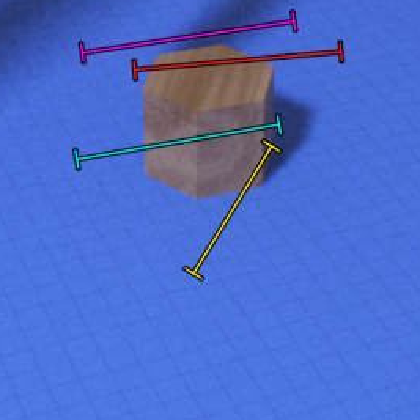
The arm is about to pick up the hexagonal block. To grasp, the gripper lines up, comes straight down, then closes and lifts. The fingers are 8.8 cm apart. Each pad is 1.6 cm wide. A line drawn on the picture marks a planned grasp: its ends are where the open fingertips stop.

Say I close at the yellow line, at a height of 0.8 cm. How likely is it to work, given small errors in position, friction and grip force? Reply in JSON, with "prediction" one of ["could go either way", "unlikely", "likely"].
{"prediction": "unlikely"}
